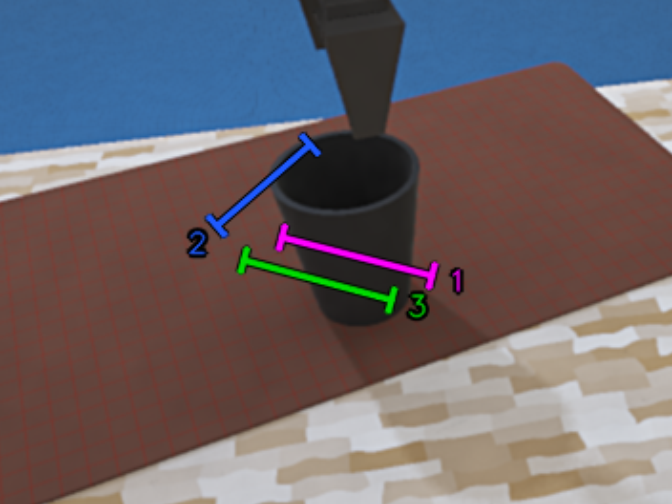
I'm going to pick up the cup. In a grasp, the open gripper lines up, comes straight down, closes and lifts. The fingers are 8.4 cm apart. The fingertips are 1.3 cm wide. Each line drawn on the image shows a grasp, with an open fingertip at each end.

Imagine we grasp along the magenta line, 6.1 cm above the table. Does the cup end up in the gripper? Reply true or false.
false
